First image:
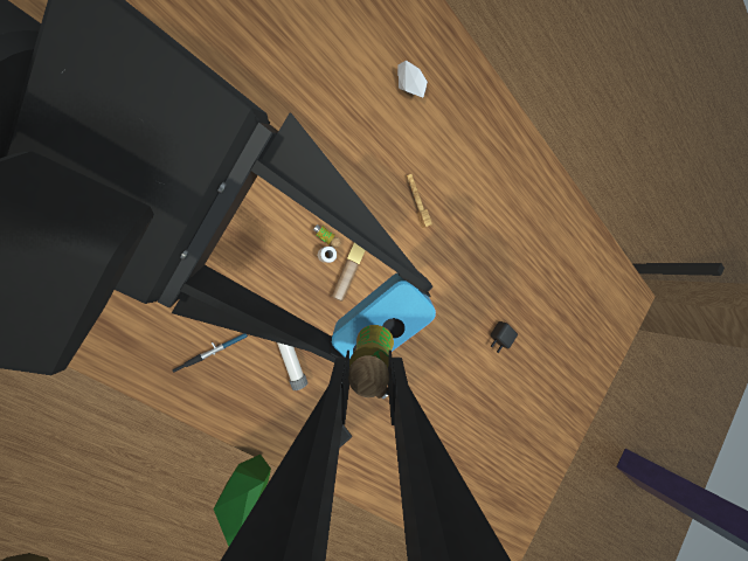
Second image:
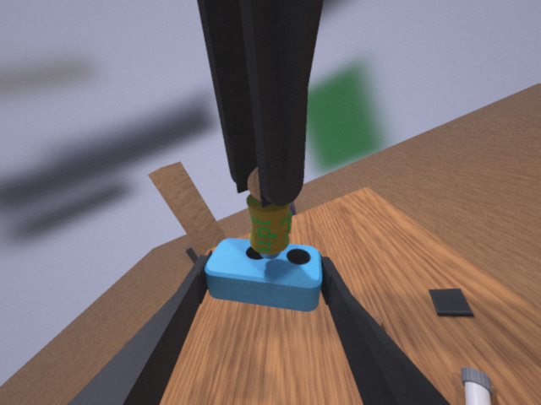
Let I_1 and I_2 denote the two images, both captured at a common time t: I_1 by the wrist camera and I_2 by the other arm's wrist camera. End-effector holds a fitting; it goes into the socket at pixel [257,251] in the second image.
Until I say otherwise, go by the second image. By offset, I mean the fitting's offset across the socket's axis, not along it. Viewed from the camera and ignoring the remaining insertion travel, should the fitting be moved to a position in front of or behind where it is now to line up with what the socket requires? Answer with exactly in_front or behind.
behind
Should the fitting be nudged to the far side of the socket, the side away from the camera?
Yes
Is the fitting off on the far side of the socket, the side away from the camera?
No
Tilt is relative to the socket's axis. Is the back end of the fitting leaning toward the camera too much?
Yes
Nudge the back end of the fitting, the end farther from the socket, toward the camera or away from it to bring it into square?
Away from it
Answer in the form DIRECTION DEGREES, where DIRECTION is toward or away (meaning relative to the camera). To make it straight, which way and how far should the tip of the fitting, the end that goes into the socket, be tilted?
toward 7
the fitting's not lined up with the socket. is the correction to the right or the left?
to the left
